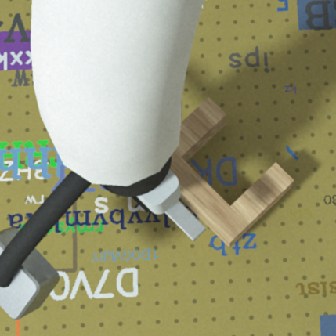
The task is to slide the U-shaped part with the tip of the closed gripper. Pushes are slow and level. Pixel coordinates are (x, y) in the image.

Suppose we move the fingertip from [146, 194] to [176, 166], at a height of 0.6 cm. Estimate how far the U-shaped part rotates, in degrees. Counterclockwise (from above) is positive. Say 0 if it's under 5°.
-17
